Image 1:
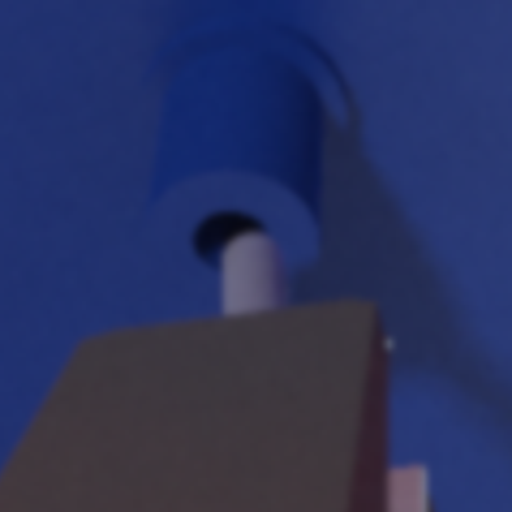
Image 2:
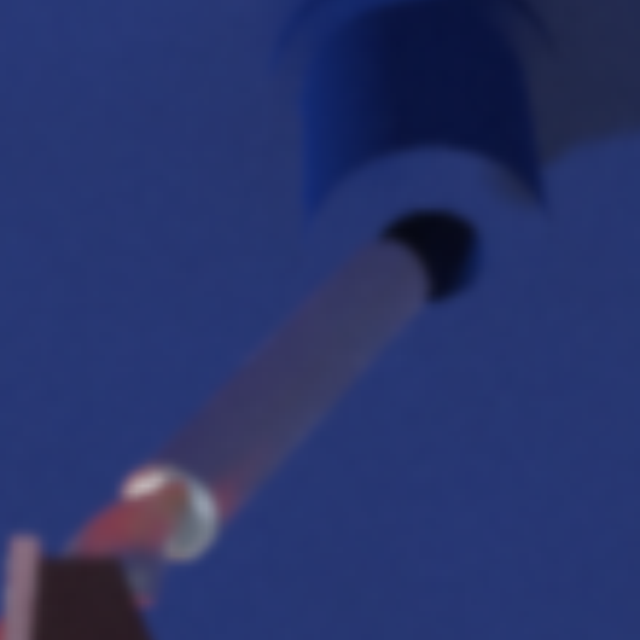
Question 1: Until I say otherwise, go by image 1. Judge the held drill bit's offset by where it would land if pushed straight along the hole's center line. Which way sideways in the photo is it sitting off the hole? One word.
right
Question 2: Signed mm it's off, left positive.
-2.0 mm
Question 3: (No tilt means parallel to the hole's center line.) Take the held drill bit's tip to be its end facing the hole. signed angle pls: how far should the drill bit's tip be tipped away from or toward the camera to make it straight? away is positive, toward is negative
-24°
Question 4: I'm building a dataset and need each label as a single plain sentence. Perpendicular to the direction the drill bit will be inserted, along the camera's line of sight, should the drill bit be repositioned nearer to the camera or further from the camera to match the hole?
It should be repositioned further from the camera.
